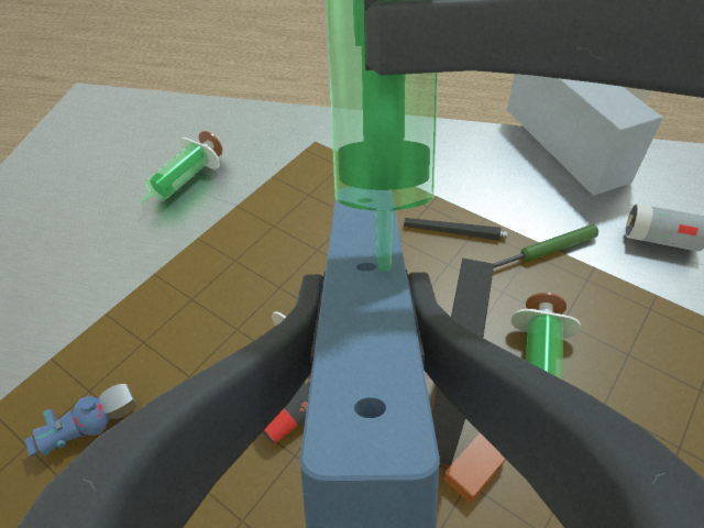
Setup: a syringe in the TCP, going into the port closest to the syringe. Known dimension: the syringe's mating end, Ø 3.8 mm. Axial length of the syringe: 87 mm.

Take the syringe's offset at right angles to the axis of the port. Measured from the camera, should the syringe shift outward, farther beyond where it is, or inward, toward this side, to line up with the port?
Outward

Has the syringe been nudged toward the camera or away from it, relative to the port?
Toward it

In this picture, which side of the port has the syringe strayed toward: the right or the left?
It has strayed toward the right.
